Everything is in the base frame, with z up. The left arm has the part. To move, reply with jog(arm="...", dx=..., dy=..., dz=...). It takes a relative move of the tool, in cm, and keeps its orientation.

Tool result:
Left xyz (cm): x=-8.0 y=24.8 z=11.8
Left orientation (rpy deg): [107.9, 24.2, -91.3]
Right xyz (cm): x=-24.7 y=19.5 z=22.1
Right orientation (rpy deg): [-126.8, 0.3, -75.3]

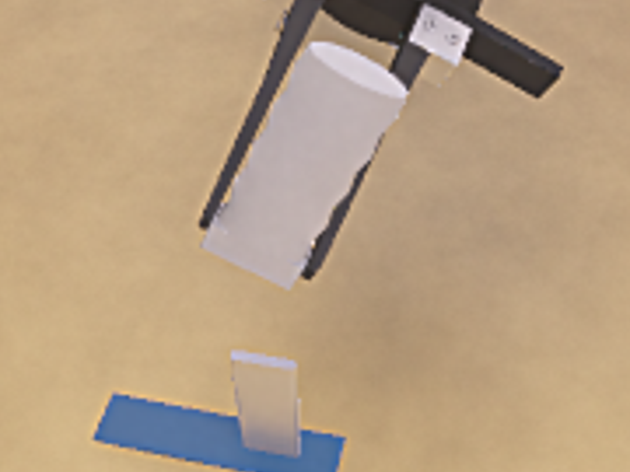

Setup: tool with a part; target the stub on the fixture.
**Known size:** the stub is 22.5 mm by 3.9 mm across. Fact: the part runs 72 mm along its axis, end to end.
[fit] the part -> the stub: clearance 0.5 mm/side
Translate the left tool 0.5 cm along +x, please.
jog(arm="left", dx=0.5, dy=0.0, dz=0.0)

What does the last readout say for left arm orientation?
[107.9, 24.2, -91.3]
